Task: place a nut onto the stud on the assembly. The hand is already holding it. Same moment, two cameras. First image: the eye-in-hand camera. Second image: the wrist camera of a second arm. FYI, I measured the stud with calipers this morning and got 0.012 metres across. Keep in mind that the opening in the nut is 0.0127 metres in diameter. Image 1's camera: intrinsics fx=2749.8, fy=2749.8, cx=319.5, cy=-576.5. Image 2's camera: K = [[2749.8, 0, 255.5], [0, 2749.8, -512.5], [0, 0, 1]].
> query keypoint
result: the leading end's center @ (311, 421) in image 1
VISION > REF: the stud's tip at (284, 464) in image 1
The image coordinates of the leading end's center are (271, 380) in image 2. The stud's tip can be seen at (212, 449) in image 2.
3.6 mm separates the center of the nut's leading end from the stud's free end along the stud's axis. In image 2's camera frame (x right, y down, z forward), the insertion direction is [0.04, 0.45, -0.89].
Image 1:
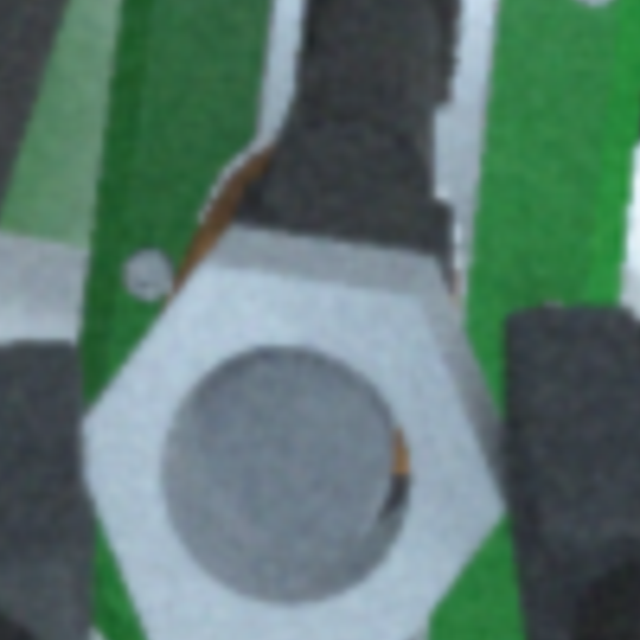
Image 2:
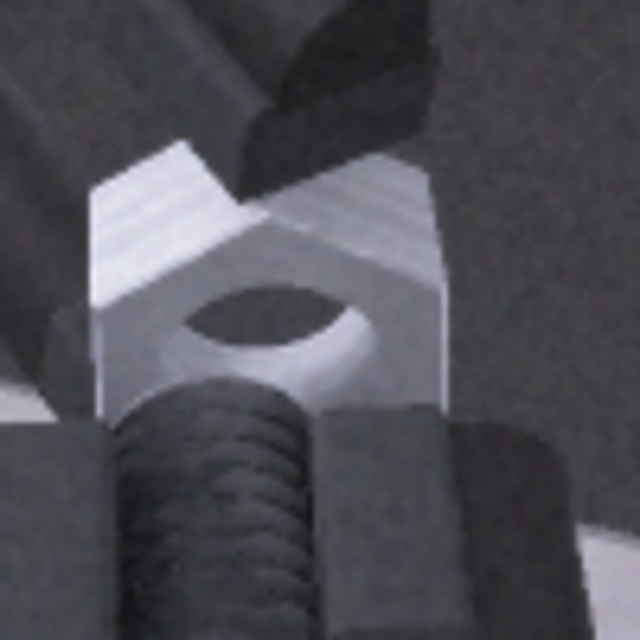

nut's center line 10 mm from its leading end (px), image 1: (286, 473)
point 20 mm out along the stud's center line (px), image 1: (261, 579)
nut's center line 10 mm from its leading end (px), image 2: (261, 262)
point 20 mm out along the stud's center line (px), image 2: (203, 195)
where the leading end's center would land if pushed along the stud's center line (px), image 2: (275, 429)
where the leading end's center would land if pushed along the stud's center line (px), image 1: (314, 404)
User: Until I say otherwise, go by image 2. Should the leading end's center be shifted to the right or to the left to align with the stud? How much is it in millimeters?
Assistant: left, 3.4 mm
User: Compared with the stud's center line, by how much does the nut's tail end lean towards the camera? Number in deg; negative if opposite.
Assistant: -5
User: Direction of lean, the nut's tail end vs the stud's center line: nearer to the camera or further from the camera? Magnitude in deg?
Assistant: further, 5°
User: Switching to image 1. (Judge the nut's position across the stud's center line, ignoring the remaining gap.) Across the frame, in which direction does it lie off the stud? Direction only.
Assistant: right
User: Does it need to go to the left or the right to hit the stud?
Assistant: left
